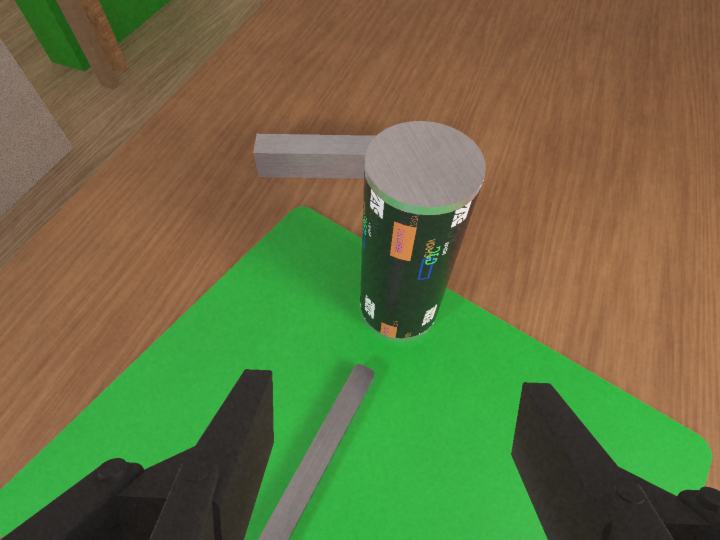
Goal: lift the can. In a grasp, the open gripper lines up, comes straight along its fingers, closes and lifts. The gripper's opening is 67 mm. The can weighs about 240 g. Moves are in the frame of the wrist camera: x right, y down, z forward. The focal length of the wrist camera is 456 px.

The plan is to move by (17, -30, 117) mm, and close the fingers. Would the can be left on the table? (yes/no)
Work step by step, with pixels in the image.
Open fingertips: (347, 284) and (472, 290)
Their height above the table: 67 mm
Way in: clear.
The fingers overlap it by 11 mm from their tips.
They meet a corner or a slope.
That's too steep for friction to hold.
Answer: yes

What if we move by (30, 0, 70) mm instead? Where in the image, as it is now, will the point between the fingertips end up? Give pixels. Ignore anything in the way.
(452, 362)

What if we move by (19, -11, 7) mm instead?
(457, 367)
